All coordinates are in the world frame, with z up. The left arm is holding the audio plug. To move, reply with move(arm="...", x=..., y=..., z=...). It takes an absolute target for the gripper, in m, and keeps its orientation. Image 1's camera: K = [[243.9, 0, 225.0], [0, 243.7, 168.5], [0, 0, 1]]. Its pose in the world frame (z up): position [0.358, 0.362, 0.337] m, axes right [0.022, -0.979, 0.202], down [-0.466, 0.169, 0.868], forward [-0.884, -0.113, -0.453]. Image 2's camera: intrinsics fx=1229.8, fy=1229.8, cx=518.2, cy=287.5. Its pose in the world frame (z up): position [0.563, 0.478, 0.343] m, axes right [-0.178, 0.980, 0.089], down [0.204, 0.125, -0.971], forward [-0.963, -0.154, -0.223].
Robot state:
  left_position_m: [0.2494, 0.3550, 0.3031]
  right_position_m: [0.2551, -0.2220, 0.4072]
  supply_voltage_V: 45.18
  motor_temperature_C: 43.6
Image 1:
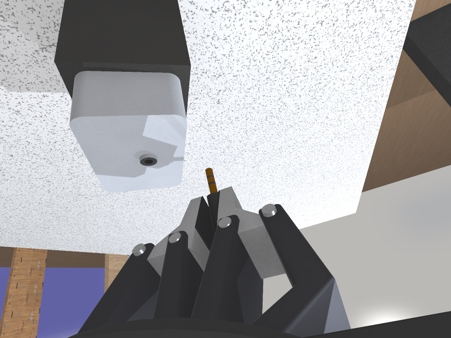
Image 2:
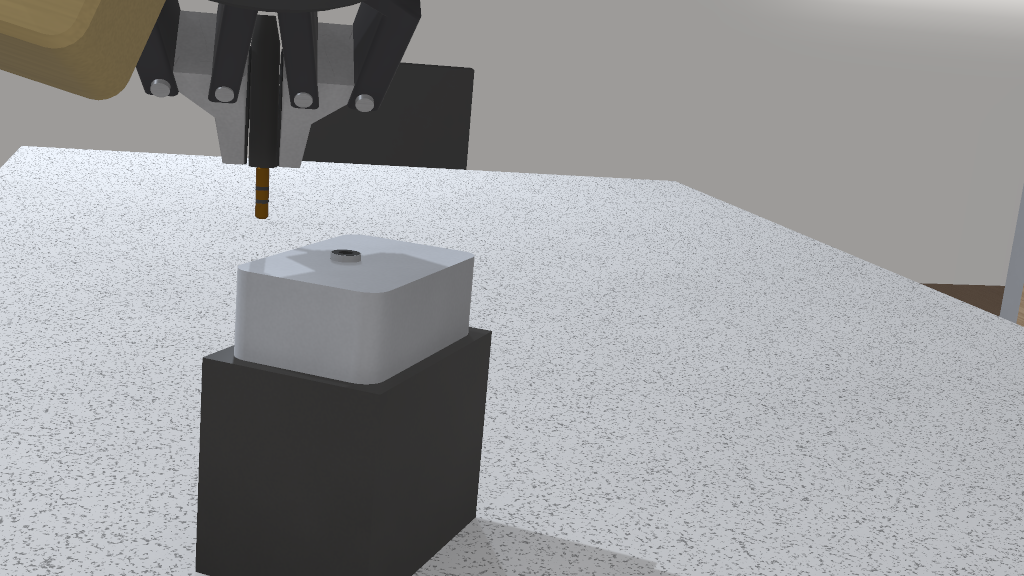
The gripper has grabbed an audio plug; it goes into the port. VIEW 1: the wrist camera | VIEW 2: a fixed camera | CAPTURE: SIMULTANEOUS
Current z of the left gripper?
0.3031
